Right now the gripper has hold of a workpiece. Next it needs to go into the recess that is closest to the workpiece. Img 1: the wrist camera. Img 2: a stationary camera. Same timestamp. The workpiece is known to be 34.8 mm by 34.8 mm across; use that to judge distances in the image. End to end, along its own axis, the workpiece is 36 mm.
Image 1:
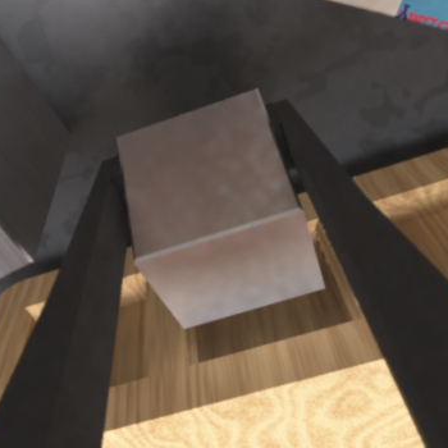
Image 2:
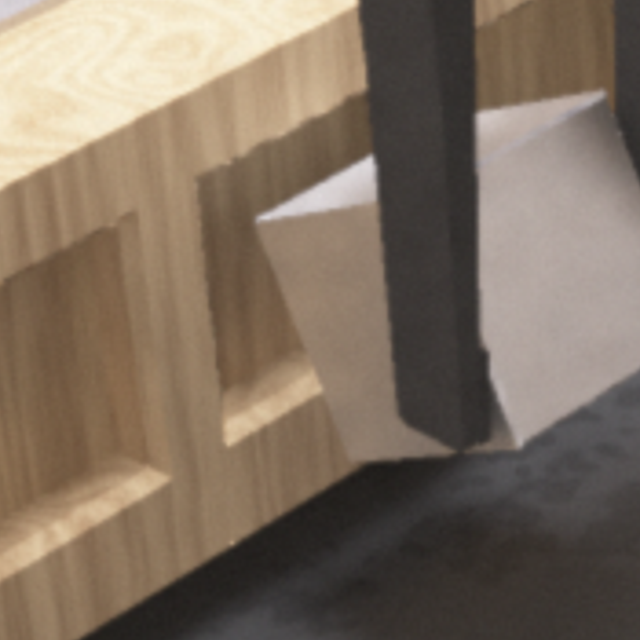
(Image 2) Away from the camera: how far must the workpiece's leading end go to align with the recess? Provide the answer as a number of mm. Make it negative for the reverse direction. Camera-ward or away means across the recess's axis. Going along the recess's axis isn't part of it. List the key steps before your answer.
Image 2: leading end at (391, 289), recess at (319, 253)
Image 1: leading end at (237, 248), recess at (259, 285)
Let g be the gap along the axis, d the offset away from image 2's camera, and s the offset downward in image 2
s ≈ 0.8 mm
In image 2 it looks 10.7 mm out along the axis: 0.76 g + 0.65 d = 10.7
In image 1 it looks -2.0 mm across the axis (right is positive): -0.72 d + 0.7 s = -2.0
Solving: g = 11.0 mm, d = 3.6 mm
So: -3.6
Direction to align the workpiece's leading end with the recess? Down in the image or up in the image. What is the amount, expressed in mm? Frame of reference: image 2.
Up, 0.8 mm
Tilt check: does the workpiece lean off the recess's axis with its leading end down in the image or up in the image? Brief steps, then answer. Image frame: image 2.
Leading end at (391, 289)
30 mm back along its center line: (535, 270)
If it were straight, that would be at (556, 357)
The difference has a component of 72.5 px up in the image
At about 7.76 px/mm, that's 72.5 / 7.76 = 9.3 mm
Its tail end leans asin(9.3 / 30) = 18° that way, so its leading end points down in the image
So: Down
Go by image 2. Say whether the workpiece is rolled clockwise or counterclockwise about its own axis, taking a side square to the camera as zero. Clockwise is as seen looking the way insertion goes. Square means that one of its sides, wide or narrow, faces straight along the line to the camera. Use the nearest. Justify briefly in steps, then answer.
Across its leading end, its midline runs from (345, 175) to (436, 402)
Square to the camera, that would run from (374, 165) to (407, 413)
So it's rolled about 18° counterclockwise
So: Counterclockwise
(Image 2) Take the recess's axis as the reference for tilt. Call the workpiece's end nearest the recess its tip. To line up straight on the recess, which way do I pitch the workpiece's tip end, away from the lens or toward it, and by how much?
Toward the lens, 15°
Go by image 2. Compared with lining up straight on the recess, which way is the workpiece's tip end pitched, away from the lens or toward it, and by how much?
Away from the lens, 15°
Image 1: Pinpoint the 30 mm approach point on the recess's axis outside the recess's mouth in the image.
(224, 190)
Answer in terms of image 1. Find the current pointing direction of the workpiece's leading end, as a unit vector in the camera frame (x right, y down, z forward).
[0.32, 0.59, 0.74]
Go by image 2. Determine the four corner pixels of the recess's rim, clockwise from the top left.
(205, 185), (403, 80), (426, 316), (235, 428)
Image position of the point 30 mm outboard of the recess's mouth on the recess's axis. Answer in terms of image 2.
(480, 319)
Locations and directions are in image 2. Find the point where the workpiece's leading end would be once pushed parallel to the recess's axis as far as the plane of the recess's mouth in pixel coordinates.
(333, 265)
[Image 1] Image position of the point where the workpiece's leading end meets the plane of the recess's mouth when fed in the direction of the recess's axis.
(249, 280)
